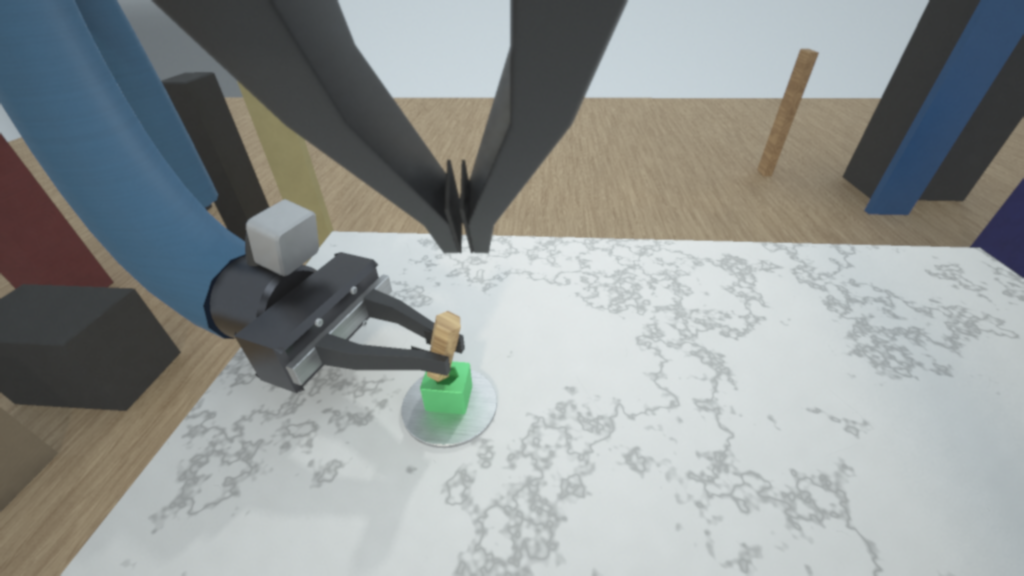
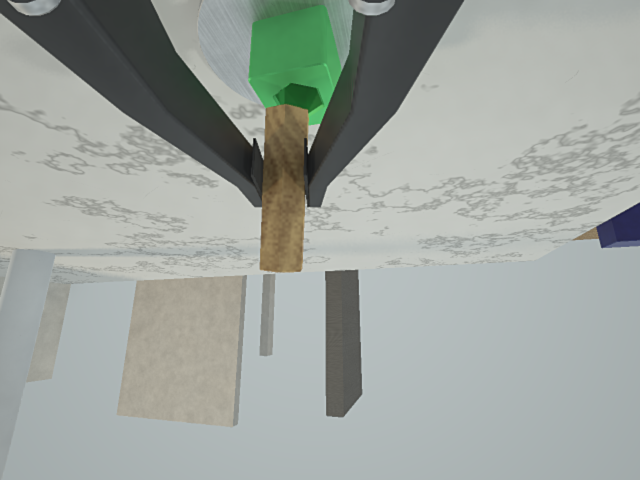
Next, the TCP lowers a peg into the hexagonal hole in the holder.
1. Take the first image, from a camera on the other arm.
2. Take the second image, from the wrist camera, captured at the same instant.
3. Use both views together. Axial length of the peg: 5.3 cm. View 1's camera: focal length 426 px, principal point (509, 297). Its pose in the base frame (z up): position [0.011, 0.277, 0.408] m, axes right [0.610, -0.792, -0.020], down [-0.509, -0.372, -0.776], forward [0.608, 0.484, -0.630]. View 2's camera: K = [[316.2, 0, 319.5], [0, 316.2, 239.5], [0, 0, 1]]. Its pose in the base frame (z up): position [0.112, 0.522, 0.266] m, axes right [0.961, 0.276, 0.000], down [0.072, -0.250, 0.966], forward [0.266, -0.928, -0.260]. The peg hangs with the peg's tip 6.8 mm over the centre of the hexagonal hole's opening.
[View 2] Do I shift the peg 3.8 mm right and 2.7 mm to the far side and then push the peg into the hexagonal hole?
No. Swing the peg's rear end 17 degrees to the near side, pivoting on its leading end. Roll it 15 degrees counterclockwise, as seen from its rear end. Then make that move, and push it straight in.
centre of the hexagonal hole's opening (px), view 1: (445, 375)
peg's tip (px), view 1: (437, 371)
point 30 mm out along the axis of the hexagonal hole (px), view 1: (440, 343)
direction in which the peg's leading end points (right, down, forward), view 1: [-0.24, 0.65, 0.72]
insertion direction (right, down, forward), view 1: [0.02, 0.78, 0.63]
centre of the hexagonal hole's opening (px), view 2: (299, 101)
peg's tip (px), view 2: (288, 112)
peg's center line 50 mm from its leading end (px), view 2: (282, 260)
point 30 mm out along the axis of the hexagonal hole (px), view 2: (297, 179)
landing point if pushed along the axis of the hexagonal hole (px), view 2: (288, 95)
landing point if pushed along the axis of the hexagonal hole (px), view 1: (438, 377)
